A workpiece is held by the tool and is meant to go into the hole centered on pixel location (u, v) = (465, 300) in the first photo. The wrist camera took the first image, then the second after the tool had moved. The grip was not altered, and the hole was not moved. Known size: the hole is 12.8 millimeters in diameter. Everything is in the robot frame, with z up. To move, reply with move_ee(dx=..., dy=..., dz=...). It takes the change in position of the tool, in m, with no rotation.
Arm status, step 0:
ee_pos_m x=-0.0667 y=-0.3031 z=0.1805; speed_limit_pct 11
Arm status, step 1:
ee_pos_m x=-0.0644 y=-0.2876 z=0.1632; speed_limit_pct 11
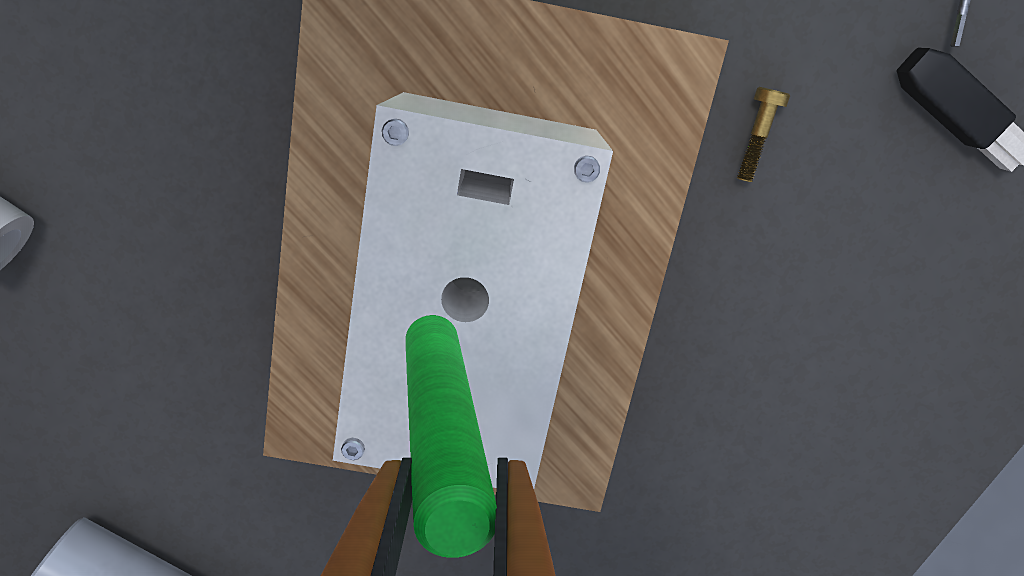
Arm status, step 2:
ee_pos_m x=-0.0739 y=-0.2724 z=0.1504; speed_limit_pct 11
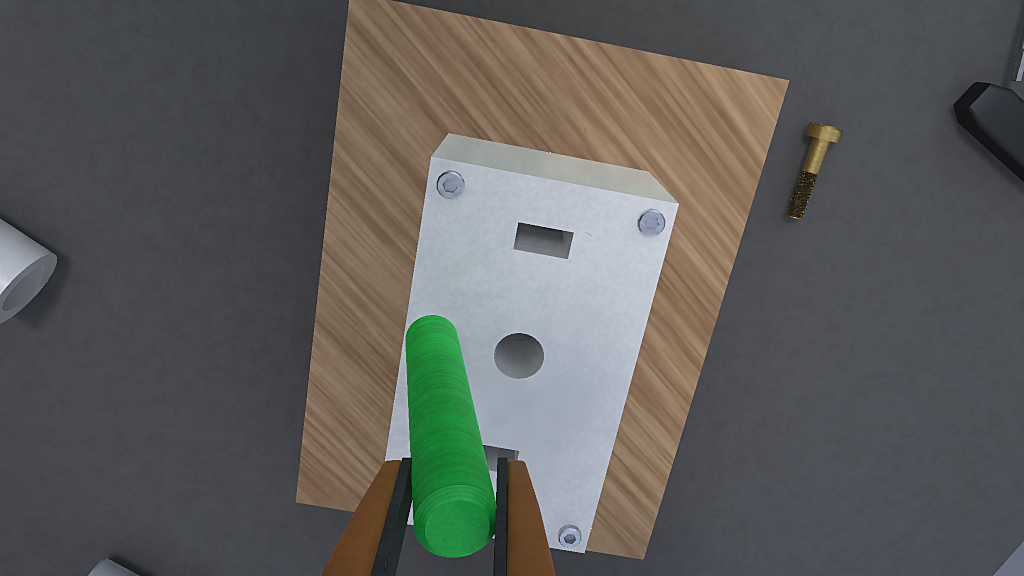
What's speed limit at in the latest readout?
11%
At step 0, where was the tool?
x=-0.0667 y=-0.3031 z=0.1805
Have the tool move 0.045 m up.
move_ee(dx=0.0000, dy=0.0000, dz=0.0450)
